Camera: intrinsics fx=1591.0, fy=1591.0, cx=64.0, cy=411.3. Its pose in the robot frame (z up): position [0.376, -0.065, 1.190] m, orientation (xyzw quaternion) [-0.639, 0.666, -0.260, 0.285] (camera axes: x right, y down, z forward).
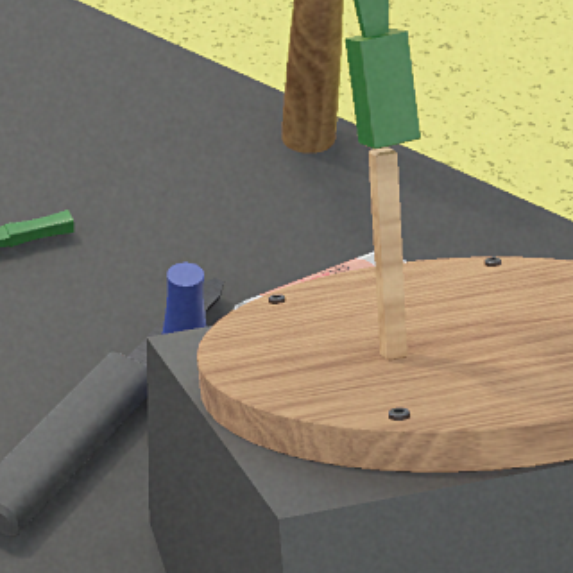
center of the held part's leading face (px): (389, 141)
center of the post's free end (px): (382, 150)
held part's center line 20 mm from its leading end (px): (378, 55)
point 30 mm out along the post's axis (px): (375, 21)
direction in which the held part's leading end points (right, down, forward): [0.19, 0.93, 0.31]
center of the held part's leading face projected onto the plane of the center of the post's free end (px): (390, 155)
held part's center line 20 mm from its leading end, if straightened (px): (385, 54)
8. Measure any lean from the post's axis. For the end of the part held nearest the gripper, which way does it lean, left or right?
left
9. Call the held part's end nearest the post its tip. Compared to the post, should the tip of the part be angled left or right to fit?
Left.
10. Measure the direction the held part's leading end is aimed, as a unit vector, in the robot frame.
[-0.44, -0.14, -0.89]
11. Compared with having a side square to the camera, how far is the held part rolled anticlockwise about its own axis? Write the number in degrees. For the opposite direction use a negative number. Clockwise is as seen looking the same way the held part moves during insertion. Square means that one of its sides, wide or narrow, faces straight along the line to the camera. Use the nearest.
18.8
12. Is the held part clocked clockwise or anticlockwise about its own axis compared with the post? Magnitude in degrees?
0.0°
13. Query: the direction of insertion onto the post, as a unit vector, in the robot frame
[-0.40, -0.07, -0.91]
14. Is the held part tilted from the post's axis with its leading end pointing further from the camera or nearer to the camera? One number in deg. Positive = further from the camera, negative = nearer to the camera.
-1.9
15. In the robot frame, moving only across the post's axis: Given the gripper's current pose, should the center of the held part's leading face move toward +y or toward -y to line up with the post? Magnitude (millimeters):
1 mm +y
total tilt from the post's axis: 4.7°
